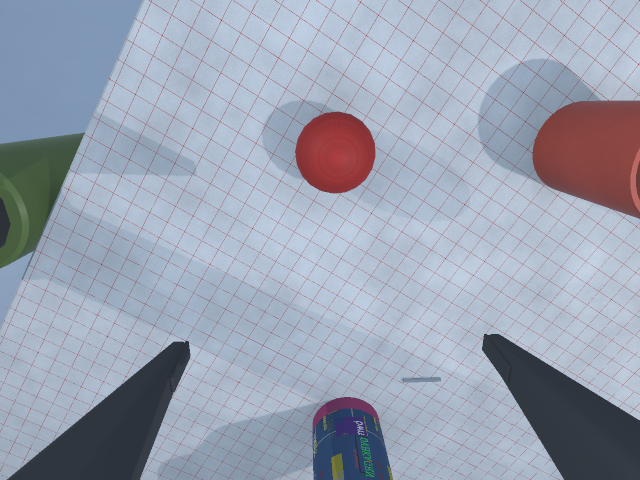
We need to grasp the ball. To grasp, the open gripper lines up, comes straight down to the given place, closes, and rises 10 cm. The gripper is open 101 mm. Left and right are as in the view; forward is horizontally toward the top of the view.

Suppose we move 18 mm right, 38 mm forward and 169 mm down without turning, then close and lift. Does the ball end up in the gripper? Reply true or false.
true

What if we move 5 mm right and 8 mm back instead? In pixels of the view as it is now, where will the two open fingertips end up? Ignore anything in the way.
(208, 369) and (494, 361)

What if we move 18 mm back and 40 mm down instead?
(217, 332) and (441, 327)
